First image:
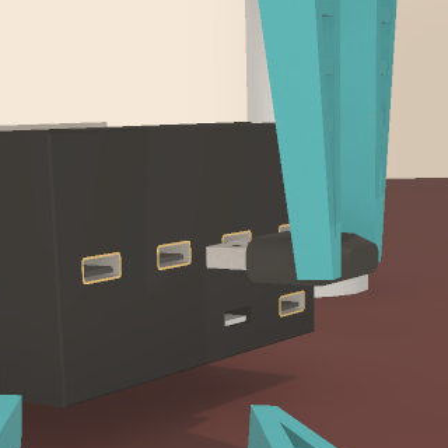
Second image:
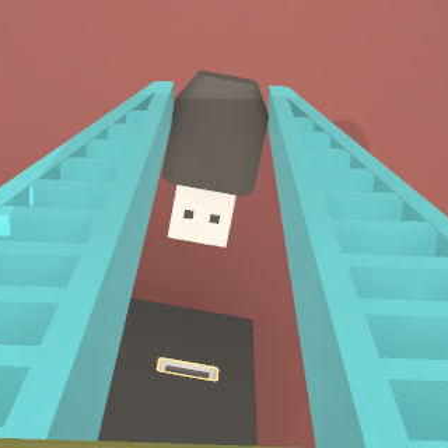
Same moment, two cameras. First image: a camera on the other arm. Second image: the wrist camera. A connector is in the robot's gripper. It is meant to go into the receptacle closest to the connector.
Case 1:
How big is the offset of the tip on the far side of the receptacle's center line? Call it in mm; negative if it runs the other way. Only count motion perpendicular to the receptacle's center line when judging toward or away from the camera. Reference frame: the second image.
-4.2
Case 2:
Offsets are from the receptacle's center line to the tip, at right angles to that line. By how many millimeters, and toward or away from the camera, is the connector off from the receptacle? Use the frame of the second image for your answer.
4.2 mm toward the camera.
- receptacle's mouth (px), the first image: (101, 268)
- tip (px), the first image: (222, 253)
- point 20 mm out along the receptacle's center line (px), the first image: (170, 272)
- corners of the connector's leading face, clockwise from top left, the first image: (205, 246), (237, 240), (238, 260), (206, 268)
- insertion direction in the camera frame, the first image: [-0.78, -0.14, 0.61]
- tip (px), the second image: (197, 239)
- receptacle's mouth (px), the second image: (187, 369)
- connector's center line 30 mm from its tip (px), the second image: (224, 97)
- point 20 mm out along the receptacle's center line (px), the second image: (204, 284)
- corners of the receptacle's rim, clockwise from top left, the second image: (160, 358), (216, 368), (215, 380), (158, 370)
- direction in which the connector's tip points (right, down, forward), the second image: [-0.19, 0.96, 0.21]
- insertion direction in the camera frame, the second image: [-0.19, 0.96, 0.21]
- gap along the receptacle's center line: 31.4 mm
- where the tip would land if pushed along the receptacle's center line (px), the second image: (170, 376)
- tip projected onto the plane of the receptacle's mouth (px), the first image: (110, 248)
